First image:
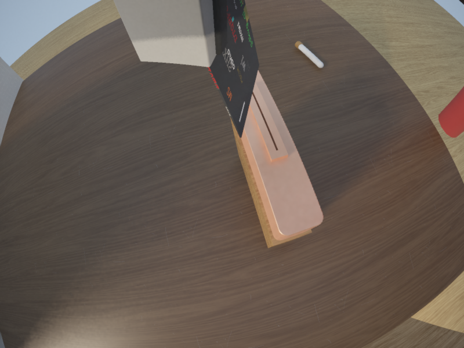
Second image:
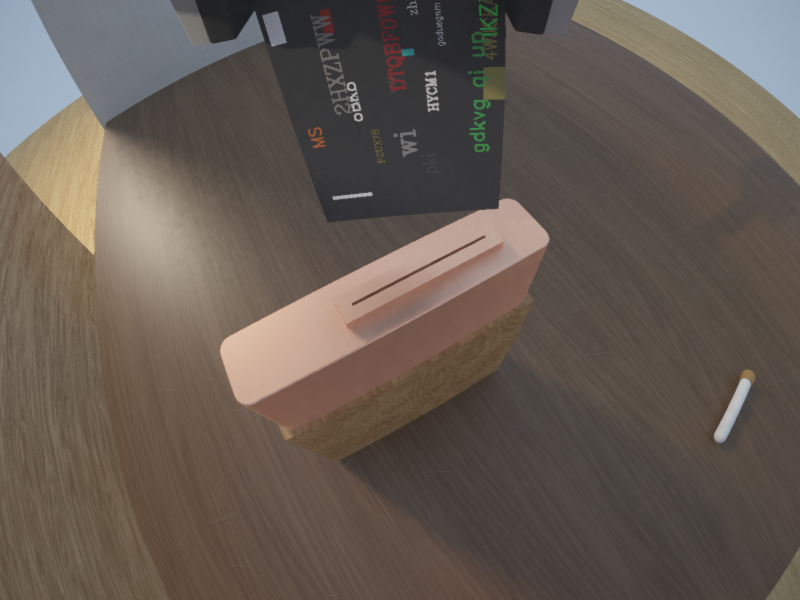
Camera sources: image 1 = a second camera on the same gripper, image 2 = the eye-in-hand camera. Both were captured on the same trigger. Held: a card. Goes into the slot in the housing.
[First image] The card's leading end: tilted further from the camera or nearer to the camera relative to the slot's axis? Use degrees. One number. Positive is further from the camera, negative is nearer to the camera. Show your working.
Leading end at [250, 97]
50 mm back along its center line: [230, 28]
If it were straight, that would be at [243, 24]
The difference has a component of 2.5 px nearer to the camera
At about 1.18 px/mm, that's 2.5 / 1.18 = 2.1 mm
Its back end leans asin(2.1 / 50) = 2° that way, so its leading end points further from the camera
So: 2

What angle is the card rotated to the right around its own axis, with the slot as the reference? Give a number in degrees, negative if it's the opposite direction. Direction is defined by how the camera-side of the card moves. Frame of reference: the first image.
-30

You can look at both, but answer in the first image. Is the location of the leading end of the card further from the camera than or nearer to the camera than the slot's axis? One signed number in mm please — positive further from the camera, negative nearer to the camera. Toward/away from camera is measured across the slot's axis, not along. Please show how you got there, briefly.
The first image: leading end at [250, 97], slot at [262, 115]
The second image: leading end at [411, 214], slot at [422, 268]
Let g be the gap along the axis, d the offset away from the first image's camera, and s the offset to the right in the first image
s ≈ -7.1 mm
In the first image it looks 10.8 mm out along the axis: 0.58 g + 0.82 d + 0.03 s = 10.8
In the second image it looks -2.8 mm across the axis (right is positive): 0.97 d + 0.23 s = -2.8
Solving: g = 20.7 mm, d = -1.2 mm
So: -1.2

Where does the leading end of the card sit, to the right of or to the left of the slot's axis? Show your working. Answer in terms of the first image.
Leading end at [250, 97], slot at [262, 115]
Gap along the axis ≈ 21.0 mm
Pushed straight in, it lands at [252, 117]
Its miss has a component of 10.6 px to the left
Scale that way ≈ 1.5 px/mm
Offset = 10.6 / 1.5 = 7.1 mm
So: left

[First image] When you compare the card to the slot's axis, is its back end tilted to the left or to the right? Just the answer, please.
left

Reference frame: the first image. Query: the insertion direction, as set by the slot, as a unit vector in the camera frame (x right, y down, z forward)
[0.12, 0.37, 0.92]

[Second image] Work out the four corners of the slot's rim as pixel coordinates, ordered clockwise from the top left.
[354, 301], [481, 236], [483, 238], [355, 304]

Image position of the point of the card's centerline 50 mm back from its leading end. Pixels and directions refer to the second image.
[388, 60]

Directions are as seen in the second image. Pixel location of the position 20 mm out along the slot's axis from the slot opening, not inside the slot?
[421, 232]

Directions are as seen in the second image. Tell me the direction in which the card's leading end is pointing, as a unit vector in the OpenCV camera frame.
[0.13, 0.58, 0.80]

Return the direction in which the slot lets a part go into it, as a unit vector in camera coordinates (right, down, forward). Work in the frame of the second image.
[0.06, 0.50, 0.87]

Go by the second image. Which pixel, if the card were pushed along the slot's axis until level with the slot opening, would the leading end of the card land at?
[413, 253]
